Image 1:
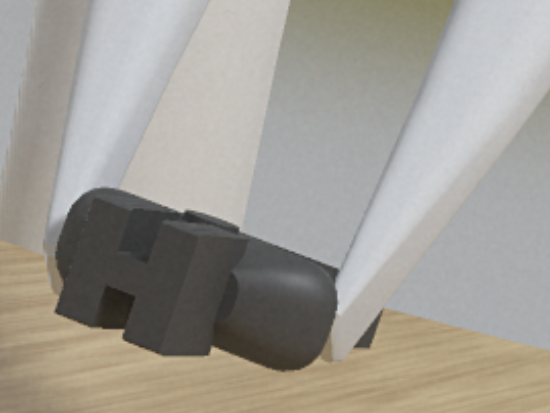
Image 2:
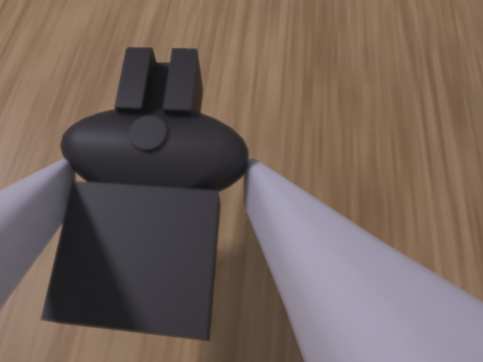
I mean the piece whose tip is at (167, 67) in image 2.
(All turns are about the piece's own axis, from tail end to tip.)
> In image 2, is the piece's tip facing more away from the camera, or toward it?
Away
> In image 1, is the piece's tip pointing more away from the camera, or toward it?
Toward
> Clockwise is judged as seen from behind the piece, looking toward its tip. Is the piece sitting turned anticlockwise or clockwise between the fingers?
Anticlockwise
